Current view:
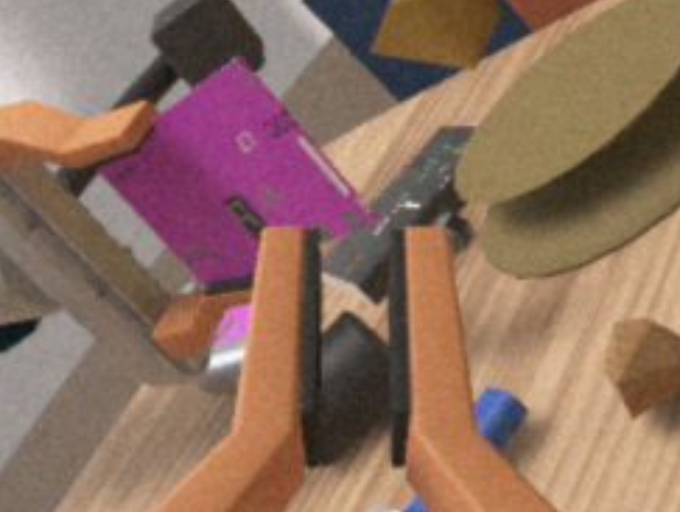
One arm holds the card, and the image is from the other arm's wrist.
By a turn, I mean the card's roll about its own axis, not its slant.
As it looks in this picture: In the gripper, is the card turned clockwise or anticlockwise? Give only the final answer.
Clockwise

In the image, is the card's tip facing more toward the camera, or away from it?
Toward
